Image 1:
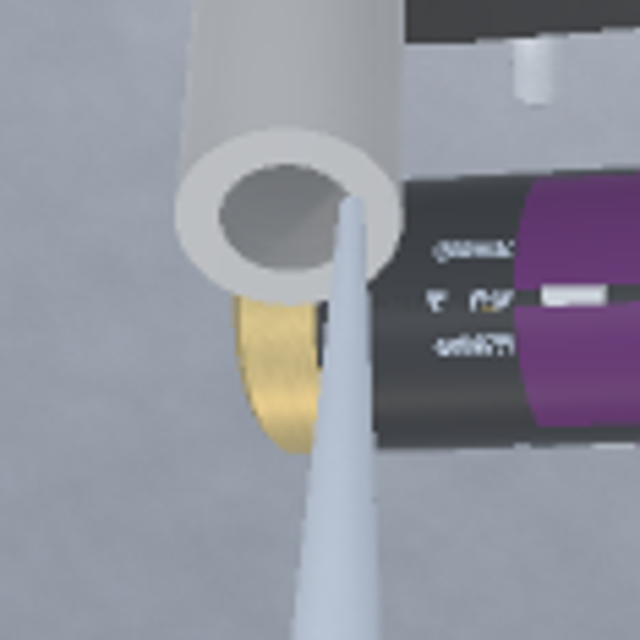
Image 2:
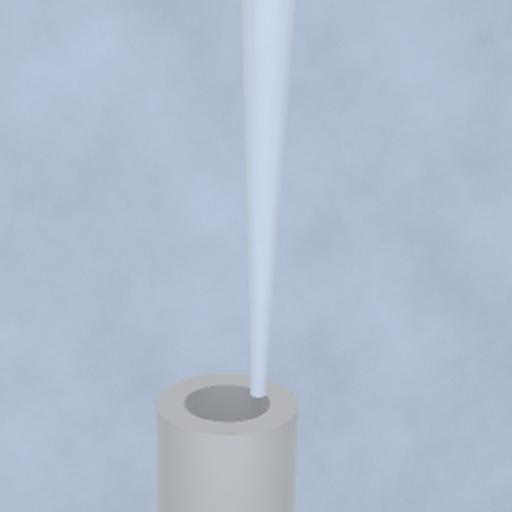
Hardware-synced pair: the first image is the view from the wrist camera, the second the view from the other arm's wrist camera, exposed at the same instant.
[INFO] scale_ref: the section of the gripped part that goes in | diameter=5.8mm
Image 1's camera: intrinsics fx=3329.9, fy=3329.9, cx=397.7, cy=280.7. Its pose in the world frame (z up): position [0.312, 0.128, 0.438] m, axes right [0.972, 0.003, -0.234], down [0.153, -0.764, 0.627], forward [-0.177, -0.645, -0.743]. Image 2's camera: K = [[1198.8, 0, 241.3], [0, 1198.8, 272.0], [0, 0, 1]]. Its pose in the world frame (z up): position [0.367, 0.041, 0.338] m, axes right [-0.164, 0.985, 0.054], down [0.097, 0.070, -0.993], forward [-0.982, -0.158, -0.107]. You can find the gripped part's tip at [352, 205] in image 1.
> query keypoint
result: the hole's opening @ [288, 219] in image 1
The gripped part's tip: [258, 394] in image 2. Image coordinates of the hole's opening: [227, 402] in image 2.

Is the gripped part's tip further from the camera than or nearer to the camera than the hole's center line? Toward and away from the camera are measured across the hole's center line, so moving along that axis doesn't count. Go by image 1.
nearer

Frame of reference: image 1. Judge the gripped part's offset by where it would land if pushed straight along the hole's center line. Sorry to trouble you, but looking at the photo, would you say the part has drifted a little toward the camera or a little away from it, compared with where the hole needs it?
toward

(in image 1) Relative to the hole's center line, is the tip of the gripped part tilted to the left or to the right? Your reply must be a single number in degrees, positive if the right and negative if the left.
0

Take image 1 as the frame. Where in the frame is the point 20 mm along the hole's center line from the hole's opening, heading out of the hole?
[273, 508]

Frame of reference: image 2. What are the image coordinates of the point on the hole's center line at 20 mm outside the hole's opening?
[230, 148]

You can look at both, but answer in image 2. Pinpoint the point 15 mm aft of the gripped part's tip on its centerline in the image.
[263, 197]

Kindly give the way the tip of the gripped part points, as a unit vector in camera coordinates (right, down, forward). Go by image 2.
[-0.02, 0.95, 0.32]

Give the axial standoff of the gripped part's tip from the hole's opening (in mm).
2.4 mm

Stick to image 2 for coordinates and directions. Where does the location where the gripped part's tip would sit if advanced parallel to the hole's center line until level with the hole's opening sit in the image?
[257, 424]

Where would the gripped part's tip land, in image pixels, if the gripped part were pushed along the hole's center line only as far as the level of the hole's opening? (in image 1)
[353, 172]
